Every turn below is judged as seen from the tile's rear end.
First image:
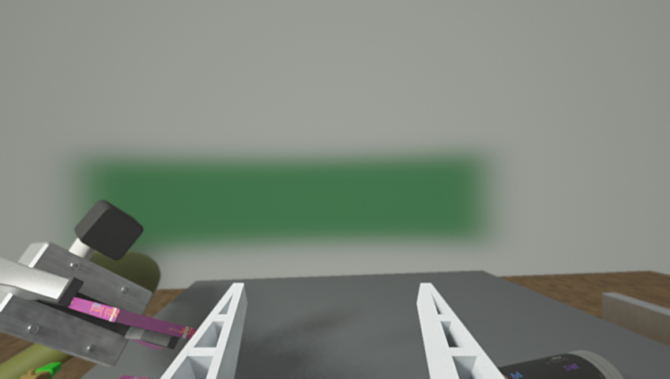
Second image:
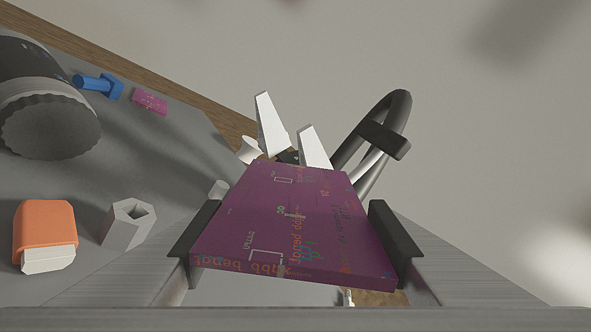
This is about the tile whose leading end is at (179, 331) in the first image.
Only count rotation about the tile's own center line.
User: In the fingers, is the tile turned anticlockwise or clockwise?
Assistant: Clockwise
